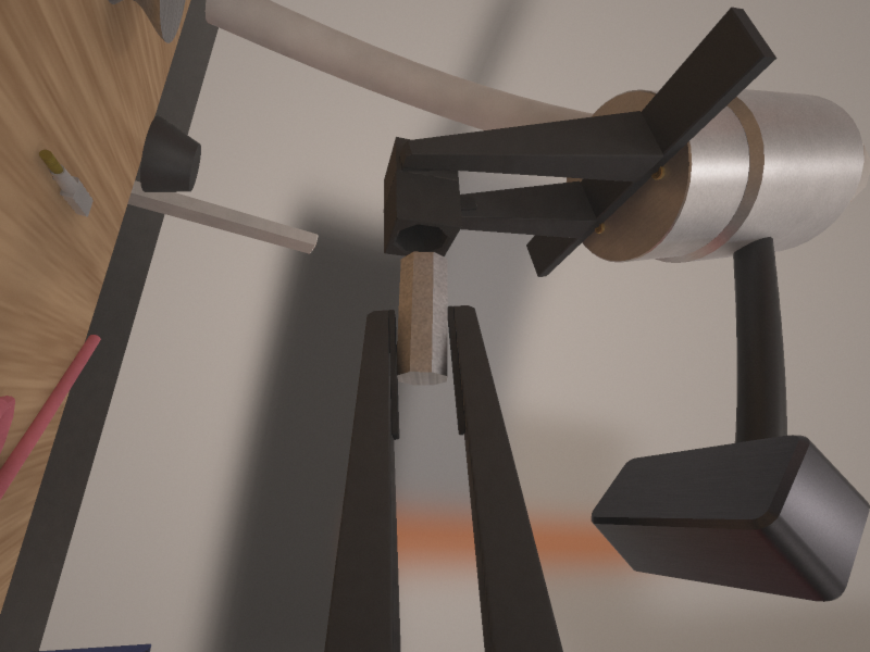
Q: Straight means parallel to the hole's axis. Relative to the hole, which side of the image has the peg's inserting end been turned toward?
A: Right
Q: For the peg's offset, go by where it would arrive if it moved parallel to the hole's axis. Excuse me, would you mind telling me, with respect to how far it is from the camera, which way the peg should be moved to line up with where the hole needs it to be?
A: Farther from the camera
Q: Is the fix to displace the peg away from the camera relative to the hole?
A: Yes
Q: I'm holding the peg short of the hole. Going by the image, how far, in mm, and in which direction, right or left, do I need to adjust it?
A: 0.7 mm, left
